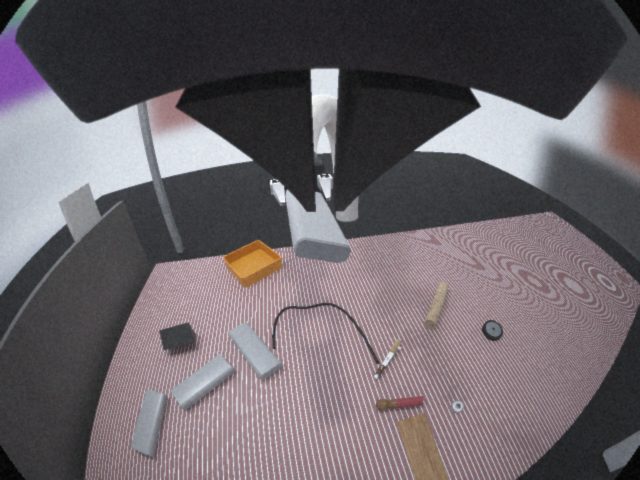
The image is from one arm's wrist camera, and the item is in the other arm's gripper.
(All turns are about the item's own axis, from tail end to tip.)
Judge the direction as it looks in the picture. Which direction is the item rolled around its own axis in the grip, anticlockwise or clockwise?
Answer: clockwise
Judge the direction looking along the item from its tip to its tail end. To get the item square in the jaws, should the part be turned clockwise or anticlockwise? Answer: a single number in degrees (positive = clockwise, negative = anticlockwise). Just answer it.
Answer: -20
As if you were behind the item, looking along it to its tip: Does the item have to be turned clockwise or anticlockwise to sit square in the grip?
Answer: clockwise
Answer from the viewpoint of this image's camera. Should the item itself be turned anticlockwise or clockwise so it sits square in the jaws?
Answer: anticlockwise
